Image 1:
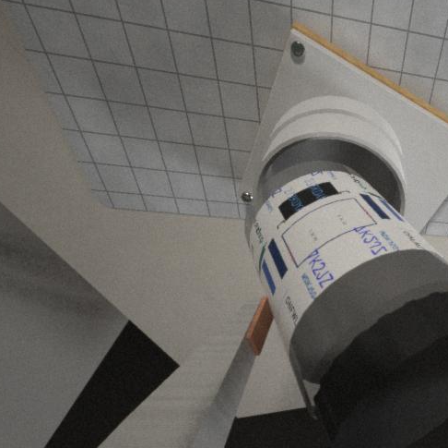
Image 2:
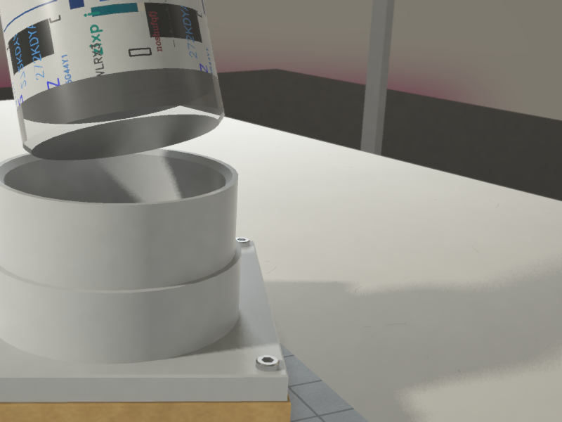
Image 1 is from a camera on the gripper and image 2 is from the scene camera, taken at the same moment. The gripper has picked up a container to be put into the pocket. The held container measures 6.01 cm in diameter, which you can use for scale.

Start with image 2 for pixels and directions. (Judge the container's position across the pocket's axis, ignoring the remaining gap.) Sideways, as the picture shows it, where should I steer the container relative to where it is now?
Further left
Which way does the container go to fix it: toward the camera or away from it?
Away from the camera, 7.7 mm.
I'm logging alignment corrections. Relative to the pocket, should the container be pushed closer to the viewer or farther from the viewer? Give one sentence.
It should be pushed farther from the viewer.
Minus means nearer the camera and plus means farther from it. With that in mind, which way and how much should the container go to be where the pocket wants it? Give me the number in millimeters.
+7.7 mm
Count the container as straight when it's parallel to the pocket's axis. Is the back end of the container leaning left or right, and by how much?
Left, 10°
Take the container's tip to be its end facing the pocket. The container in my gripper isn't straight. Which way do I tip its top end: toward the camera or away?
Toward the camera.
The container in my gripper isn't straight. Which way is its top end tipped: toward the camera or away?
Away from the camera.
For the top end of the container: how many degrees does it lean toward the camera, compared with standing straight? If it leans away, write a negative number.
-23°
